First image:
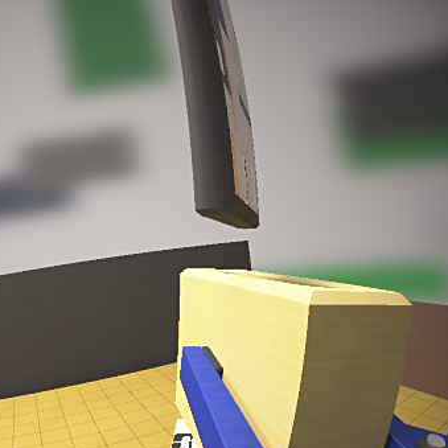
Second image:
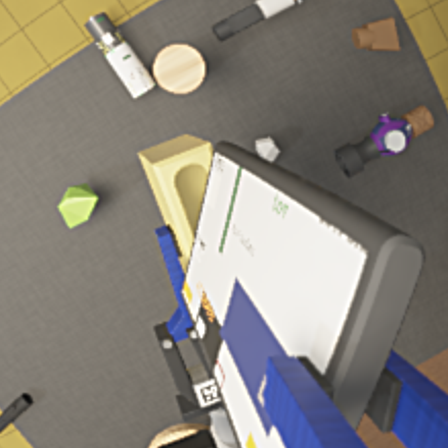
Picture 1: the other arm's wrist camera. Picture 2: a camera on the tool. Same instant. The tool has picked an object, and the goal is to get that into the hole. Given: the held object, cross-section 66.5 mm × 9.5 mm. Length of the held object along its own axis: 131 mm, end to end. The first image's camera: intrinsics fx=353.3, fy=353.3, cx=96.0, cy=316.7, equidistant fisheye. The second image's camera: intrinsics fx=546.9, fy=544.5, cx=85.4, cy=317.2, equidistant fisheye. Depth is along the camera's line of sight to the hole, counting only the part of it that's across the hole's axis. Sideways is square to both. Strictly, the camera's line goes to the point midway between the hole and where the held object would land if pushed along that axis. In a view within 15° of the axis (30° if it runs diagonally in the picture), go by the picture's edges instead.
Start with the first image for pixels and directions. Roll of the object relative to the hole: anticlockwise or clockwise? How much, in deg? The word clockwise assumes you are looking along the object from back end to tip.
31.9° clockwise
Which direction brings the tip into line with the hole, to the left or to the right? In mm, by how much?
8.0 mm right
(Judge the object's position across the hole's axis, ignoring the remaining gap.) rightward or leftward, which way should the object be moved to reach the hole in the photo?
rightward
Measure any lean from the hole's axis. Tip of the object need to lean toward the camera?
Yes
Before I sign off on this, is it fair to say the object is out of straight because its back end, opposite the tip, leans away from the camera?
No
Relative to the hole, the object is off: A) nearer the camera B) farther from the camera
B
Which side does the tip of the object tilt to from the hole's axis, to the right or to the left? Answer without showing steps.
right
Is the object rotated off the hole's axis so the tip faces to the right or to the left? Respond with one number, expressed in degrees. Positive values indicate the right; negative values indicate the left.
+1.7
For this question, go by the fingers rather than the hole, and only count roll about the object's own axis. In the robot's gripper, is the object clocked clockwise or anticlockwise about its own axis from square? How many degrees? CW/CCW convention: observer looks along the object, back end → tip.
11.3° clockwise
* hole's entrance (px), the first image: (262, 275)
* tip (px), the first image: (235, 223)
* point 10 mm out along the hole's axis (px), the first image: (263, 238)
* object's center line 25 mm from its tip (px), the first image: (230, 145)
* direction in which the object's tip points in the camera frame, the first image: [0.05, 0.98, 0.18]
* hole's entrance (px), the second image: (215, 243)
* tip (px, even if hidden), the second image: (208, 223)
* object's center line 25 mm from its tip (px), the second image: (222, 241)
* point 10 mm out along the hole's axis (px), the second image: (221, 250)
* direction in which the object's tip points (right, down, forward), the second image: [0.01, -0.42, 0.91]
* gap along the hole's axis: 15.1 mm
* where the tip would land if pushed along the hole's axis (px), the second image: (200, 215)
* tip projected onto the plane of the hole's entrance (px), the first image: (235, 272)
